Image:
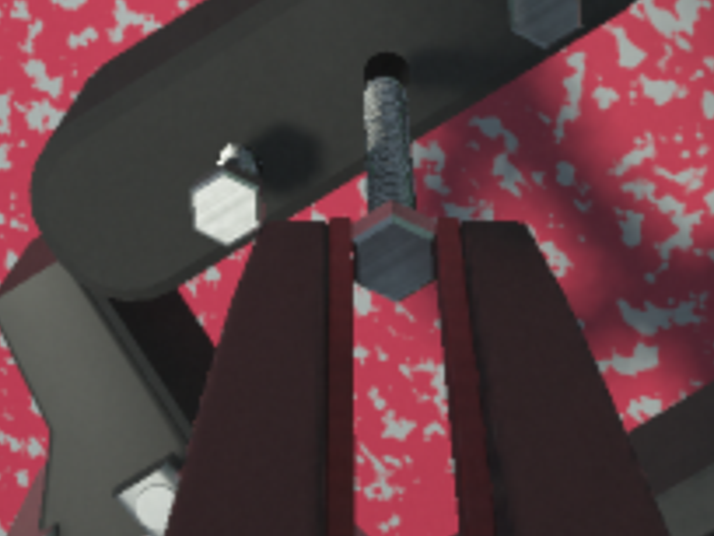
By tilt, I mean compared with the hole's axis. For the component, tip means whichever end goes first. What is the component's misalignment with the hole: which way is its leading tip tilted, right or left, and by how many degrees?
Left, 3.0 degrees
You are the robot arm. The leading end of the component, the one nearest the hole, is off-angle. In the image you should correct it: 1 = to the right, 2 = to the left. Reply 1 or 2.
1
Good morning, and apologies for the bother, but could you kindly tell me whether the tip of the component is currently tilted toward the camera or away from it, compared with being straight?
Toward
